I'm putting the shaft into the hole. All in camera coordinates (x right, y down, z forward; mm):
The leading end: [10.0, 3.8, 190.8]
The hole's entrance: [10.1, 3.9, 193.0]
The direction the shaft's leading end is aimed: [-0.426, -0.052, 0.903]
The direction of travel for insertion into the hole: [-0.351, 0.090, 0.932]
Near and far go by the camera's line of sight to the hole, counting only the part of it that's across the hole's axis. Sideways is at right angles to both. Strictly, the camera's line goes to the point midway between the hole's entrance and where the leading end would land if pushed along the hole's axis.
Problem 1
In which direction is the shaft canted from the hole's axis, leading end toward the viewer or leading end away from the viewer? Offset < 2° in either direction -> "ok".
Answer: toward
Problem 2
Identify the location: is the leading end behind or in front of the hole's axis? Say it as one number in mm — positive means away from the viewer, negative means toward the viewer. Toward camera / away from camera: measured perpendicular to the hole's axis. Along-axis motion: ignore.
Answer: -0.9
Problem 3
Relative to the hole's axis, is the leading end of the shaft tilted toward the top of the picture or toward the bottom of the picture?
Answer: up
